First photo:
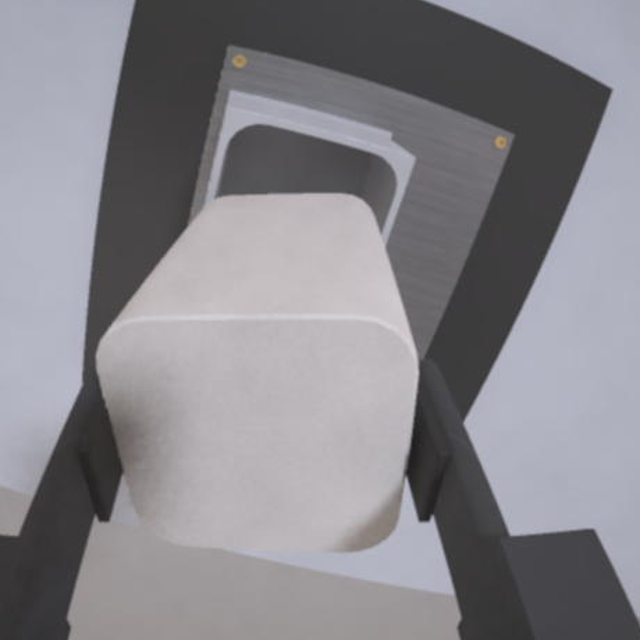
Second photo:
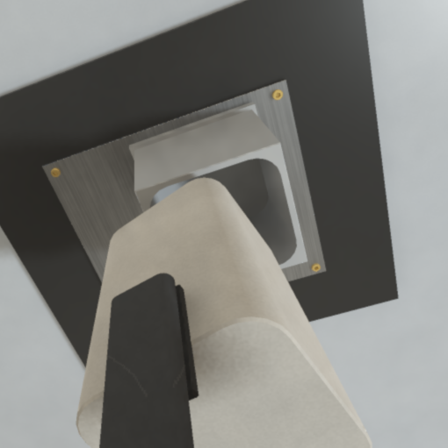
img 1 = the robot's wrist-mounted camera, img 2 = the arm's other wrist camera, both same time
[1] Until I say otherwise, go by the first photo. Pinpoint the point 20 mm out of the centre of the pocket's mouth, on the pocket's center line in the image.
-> (302, 239)
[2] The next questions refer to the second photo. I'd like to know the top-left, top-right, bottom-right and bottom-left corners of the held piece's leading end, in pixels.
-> (101, 242), (209, 168), (281, 266), (176, 327)
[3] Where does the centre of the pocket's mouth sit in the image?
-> (224, 228)
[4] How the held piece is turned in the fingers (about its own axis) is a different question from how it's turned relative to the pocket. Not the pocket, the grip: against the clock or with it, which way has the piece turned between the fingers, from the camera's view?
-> against
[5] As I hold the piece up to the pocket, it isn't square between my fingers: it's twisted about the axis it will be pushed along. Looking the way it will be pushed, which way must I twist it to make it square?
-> Clockwise
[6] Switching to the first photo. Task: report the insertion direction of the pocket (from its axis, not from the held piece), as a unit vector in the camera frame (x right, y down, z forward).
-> [0.00, -0.57, 0.82]
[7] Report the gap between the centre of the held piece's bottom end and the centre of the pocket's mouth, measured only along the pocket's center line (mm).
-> 11
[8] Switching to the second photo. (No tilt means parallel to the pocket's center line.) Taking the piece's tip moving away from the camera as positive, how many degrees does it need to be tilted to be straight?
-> -6°
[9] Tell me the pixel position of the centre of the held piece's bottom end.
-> (191, 254)
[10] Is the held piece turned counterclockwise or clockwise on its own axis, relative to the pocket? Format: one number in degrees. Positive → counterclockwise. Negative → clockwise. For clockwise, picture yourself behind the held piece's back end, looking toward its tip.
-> 17
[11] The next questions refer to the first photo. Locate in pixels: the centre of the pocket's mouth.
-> (298, 219)
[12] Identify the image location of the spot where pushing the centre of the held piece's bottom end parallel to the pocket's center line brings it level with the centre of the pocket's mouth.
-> (286, 265)
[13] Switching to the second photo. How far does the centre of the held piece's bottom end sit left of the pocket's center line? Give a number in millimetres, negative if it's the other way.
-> 16
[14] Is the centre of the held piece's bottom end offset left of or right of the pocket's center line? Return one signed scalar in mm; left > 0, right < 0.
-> 16
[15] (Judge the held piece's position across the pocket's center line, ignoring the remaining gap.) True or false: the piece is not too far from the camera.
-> False
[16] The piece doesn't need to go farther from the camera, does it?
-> No, it doesn't.
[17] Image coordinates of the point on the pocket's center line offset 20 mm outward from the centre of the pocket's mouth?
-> (234, 255)
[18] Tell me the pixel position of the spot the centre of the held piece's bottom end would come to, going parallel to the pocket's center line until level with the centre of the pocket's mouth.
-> (188, 239)
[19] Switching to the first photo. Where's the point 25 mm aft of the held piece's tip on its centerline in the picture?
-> (282, 311)
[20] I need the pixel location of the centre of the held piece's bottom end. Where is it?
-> (287, 278)
